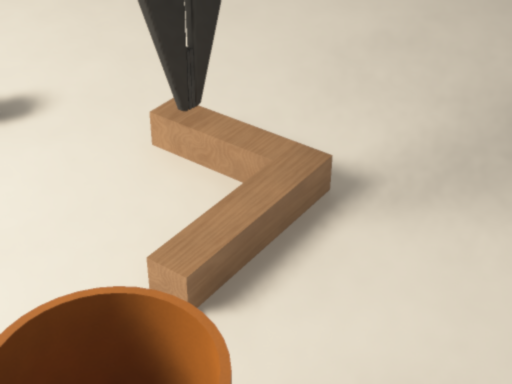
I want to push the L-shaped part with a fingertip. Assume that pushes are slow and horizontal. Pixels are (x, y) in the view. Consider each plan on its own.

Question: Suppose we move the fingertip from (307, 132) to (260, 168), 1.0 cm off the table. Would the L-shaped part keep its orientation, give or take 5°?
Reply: Yes.

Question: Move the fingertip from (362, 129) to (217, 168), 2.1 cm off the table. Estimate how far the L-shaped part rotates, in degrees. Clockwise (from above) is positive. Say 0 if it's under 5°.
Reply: -9

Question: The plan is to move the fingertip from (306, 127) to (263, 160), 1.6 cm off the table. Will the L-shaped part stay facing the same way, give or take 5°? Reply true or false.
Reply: true

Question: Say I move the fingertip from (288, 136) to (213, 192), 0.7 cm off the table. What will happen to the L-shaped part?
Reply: It slides, and turns counterclockwise by about 15° (seen from above).

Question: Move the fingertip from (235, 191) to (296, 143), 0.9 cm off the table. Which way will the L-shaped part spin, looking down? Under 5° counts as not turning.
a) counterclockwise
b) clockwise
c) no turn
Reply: c
